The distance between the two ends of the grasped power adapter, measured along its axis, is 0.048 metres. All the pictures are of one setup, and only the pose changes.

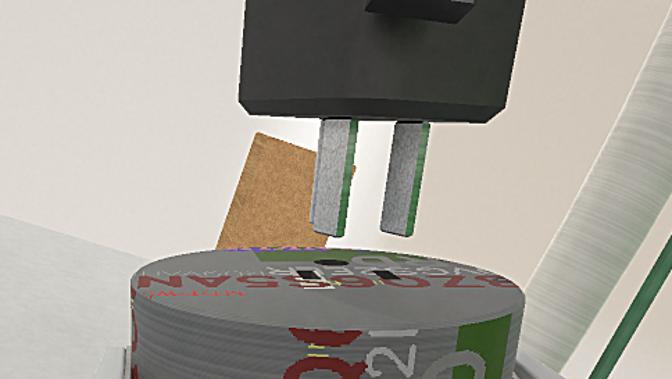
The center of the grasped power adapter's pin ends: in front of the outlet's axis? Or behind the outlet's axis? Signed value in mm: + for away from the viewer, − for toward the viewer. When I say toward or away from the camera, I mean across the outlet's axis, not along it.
-2.9

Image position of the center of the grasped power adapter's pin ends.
(343, 230)

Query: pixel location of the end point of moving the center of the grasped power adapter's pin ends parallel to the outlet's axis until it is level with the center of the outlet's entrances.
(339, 272)

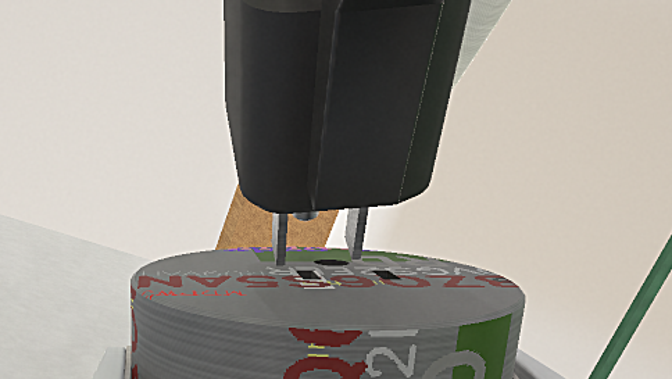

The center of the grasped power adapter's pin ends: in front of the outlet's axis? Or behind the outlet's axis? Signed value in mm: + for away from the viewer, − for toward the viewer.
6.7

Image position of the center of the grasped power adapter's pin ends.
(310, 234)

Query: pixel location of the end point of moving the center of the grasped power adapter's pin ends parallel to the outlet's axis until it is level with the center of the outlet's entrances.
(308, 260)

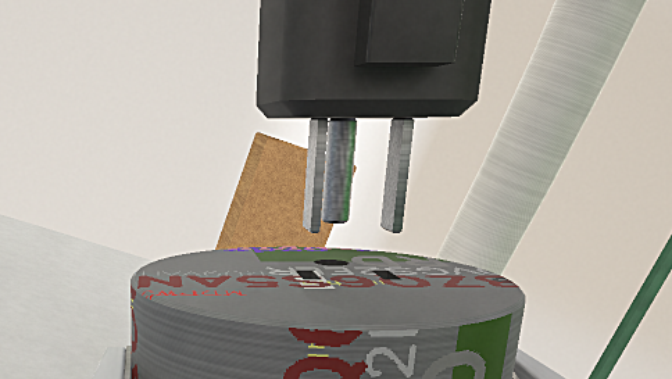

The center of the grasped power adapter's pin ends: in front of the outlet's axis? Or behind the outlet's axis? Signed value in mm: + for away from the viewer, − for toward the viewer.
0.0

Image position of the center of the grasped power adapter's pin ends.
(343, 226)

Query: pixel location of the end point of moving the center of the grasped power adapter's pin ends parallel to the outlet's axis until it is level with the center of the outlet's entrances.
(339, 268)

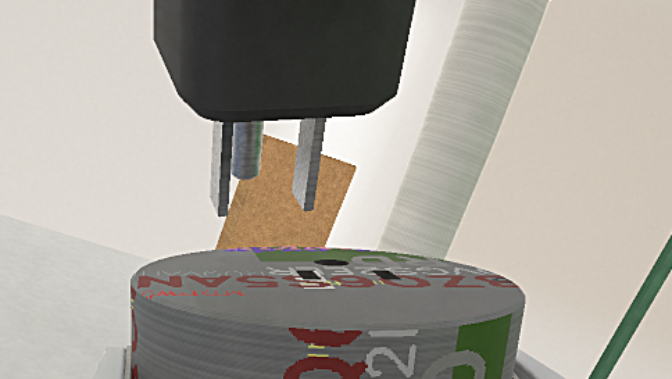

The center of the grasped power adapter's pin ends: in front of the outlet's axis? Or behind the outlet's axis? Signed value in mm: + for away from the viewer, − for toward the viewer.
-9.4

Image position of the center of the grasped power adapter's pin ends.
(252, 190)

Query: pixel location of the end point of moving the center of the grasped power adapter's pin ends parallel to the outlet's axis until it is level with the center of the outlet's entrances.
(249, 276)

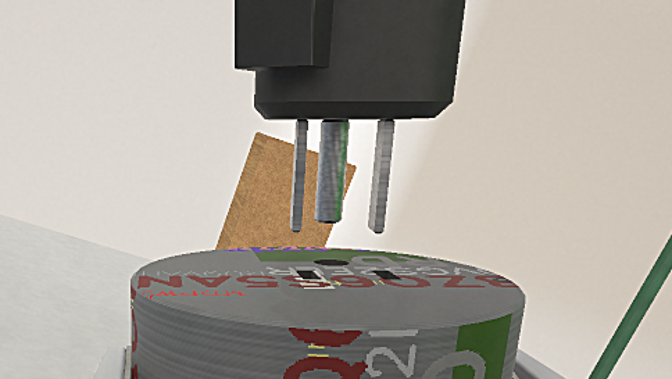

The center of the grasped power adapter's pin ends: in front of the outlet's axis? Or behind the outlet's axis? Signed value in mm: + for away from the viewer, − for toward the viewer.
1.3

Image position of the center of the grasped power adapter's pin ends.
(331, 226)

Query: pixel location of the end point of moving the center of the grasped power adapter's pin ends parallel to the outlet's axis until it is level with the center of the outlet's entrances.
(328, 267)

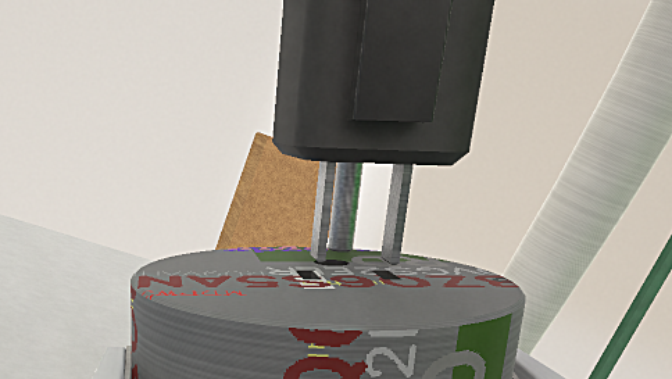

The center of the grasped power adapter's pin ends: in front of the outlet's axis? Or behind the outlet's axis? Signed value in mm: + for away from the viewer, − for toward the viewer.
11.5

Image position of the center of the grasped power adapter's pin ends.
(346, 255)

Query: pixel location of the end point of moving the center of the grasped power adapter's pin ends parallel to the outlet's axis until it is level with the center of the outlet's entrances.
(346, 257)

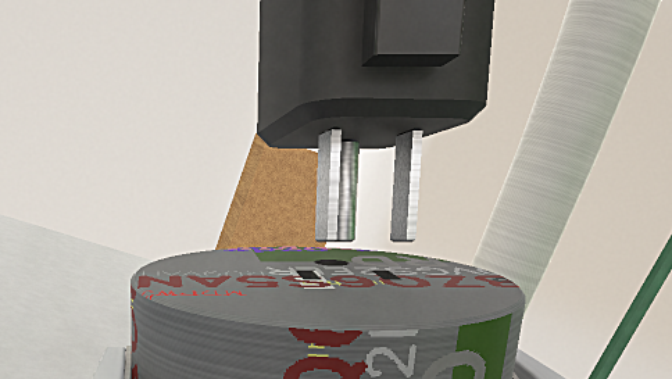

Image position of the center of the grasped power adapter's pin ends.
(352, 242)

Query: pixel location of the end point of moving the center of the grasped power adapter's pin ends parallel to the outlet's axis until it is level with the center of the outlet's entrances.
(350, 269)

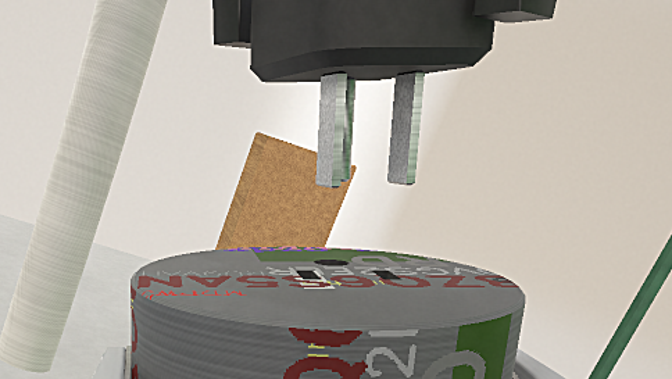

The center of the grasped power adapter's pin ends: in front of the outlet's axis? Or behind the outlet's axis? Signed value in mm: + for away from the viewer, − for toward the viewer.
5.2

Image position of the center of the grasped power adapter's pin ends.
(350, 183)

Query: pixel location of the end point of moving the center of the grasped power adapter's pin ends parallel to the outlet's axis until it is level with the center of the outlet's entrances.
(343, 263)
